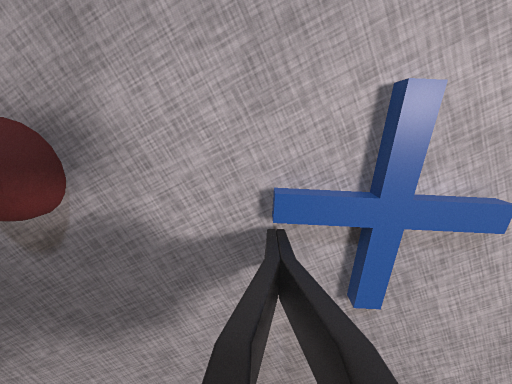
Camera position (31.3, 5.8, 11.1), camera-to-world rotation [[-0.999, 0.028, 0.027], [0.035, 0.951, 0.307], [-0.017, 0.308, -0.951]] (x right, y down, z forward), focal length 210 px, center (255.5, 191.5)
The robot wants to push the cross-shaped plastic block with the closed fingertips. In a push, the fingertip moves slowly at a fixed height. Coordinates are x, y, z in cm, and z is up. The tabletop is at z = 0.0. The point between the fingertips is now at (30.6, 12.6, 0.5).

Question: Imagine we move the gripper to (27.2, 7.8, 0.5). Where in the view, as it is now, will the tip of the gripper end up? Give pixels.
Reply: (342, 162)

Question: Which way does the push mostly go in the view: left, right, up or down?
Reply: up

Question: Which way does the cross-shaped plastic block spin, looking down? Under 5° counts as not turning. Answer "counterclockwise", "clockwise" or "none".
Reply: clockwise
